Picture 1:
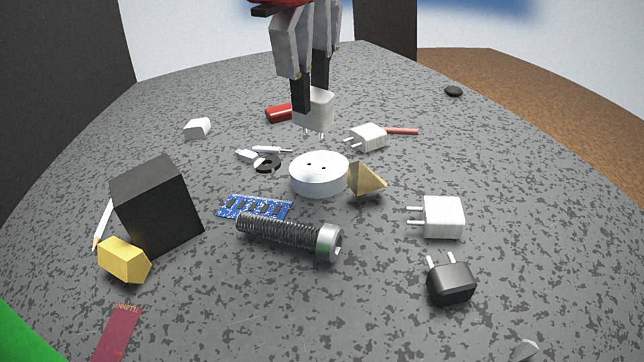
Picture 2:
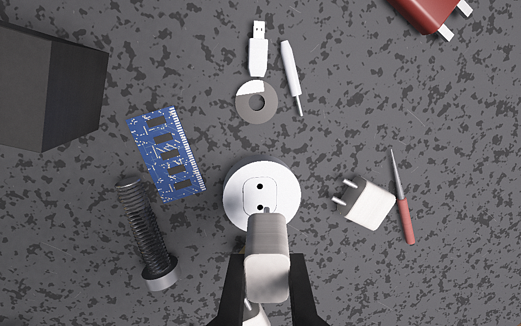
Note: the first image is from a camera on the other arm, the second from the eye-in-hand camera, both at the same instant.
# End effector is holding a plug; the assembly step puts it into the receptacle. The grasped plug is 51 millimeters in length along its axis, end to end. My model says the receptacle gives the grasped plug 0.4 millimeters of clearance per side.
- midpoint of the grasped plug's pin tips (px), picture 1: [313, 135]
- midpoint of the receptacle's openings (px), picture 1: [316, 166]
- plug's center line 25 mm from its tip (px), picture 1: [312, 115]
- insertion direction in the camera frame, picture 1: [0.08, 0.81, 0.58]
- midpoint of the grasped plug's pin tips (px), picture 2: [266, 219]
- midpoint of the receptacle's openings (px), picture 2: [260, 197]
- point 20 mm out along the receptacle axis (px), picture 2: [263, 207]
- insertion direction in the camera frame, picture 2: [-0.15, -0.30, 0.94]
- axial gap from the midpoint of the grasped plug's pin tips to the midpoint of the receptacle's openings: 38.3 mm
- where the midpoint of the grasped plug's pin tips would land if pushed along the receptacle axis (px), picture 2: [260, 197]
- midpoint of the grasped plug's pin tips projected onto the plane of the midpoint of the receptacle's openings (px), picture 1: [316, 166]
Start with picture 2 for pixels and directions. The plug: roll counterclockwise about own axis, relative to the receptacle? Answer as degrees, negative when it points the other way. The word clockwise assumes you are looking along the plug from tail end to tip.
1
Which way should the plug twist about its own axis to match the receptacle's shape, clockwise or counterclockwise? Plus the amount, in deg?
1° clockwise
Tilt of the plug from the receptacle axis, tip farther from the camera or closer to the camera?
closer
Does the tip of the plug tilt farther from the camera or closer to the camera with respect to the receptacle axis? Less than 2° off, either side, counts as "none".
closer
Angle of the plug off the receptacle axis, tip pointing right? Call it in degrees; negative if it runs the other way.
11
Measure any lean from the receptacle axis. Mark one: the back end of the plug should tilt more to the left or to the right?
right
